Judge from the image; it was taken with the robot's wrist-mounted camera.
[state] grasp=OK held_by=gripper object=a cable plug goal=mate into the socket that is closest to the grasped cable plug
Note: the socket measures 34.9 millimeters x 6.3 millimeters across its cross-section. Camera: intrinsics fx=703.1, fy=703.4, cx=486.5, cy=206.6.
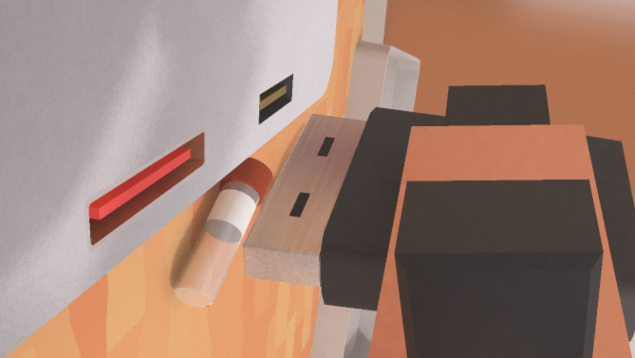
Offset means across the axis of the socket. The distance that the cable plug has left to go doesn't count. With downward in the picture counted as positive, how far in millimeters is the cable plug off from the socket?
-3 mm
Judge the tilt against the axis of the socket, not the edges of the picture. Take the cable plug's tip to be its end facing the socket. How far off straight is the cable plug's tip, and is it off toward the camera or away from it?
2°, toward the camera
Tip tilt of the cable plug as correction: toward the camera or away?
As correction, the tip should be tilted 2° away from the camera.
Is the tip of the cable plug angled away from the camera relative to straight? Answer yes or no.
no
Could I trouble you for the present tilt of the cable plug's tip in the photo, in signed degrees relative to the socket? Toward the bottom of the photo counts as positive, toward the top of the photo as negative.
+3°
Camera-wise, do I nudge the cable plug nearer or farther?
farther
